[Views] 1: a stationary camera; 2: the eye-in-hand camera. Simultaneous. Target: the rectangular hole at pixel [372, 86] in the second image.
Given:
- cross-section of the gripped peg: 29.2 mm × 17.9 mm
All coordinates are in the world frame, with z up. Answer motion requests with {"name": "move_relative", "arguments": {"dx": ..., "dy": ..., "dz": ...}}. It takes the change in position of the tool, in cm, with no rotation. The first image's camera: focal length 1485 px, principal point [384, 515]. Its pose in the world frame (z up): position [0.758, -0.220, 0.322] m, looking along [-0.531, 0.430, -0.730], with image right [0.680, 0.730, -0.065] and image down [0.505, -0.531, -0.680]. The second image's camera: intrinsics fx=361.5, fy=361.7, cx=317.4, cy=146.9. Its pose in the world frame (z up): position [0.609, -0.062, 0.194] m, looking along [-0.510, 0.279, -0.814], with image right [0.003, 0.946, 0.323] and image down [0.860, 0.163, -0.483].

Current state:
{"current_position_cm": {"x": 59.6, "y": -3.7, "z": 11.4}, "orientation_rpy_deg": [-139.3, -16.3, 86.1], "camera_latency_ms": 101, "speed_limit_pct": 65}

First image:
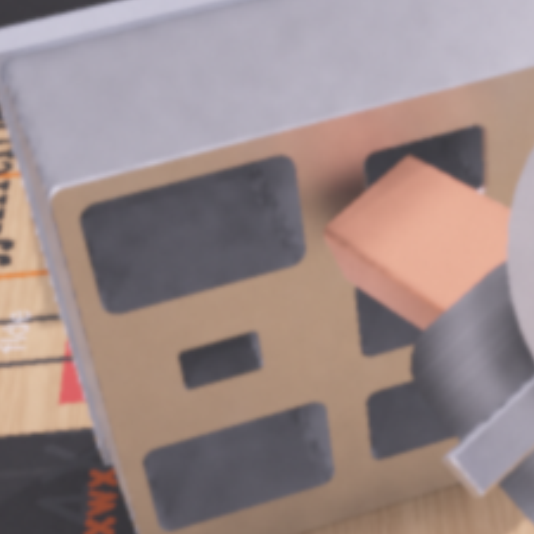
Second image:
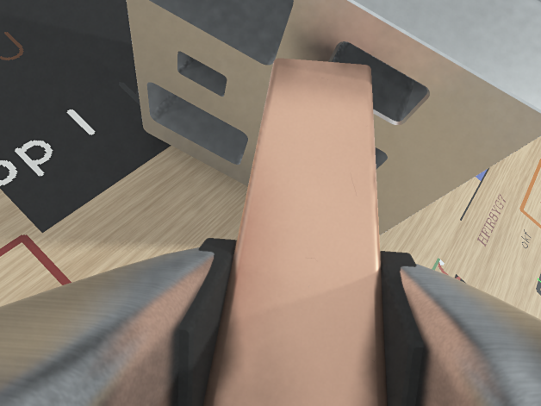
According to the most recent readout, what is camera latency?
101 ms
